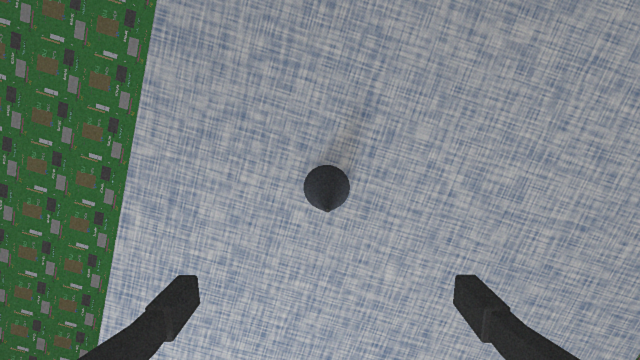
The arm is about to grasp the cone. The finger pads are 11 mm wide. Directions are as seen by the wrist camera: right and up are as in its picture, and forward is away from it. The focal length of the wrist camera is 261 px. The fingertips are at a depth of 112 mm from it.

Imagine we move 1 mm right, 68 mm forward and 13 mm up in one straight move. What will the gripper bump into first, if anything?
Nothing

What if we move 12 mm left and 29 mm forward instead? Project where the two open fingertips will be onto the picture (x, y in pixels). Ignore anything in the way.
(203, 267) and (404, 266)

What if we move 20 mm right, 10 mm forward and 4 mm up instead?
(251, 272) and (485, 272)

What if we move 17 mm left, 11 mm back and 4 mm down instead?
(144, 312) and (424, 312)

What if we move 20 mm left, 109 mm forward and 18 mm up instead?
(234, 214) and (363, 213)

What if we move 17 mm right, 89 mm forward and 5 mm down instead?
(274, 247) and (416, 246)

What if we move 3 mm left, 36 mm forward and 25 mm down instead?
(223, 307) and (415, 307)

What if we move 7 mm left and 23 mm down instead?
(183, 343) and (437, 344)

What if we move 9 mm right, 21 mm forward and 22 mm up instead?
(235, 229) and (450, 228)
